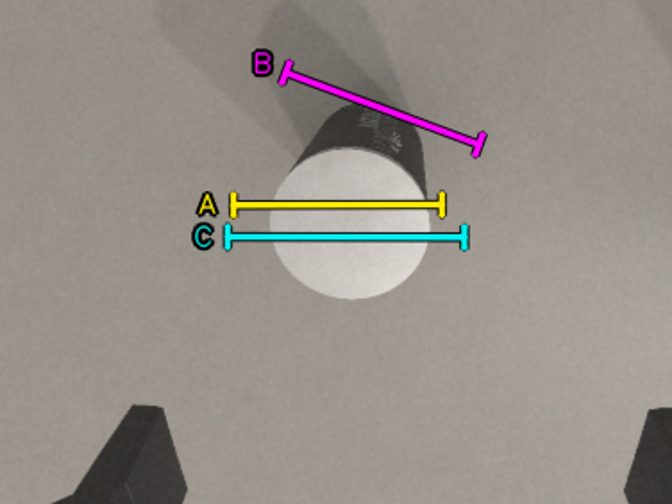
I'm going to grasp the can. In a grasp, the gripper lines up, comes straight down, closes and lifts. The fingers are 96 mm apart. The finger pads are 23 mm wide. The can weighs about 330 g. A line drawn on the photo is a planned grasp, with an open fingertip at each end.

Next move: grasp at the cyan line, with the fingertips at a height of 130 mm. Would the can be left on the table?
Yes
